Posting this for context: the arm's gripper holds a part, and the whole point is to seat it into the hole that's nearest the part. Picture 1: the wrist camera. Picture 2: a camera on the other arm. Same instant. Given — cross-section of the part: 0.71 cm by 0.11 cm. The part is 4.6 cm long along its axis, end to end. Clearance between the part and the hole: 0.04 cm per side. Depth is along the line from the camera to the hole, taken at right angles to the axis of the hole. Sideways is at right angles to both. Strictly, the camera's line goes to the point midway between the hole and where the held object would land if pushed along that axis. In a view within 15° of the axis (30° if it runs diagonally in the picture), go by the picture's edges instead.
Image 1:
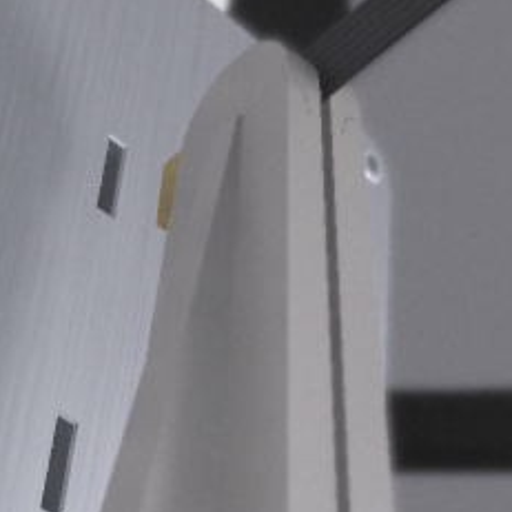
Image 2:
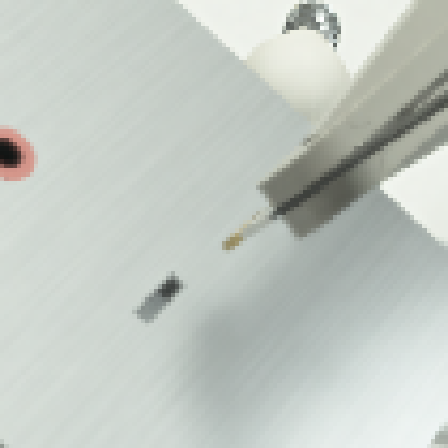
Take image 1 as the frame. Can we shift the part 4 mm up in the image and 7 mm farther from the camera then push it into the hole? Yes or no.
No. Tilt the part's rear end 12 degrees down in the image and 2 degrees farther from the camera, pivoting on its leading end. Turn it 3 degrees counterclockwise, as seen from its rear end. Then make that move, and guide it straight in.
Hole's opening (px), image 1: (112, 175)
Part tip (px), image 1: (164, 197)
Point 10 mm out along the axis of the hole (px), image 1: (190, 140)
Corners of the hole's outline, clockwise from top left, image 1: (111, 137), (125, 147), (113, 215), (98, 205)
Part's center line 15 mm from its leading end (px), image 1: (275, 106)
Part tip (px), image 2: (242, 231)
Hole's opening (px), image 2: (159, 298)
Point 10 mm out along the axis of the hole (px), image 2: (197, 253)
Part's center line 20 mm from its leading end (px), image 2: (338, 169)
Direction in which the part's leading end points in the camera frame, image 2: [-0.49, 0.38, 0.79]
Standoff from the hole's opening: 10 mm
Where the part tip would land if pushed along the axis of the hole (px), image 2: (205, 276)
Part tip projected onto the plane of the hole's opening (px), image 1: (85, 231)
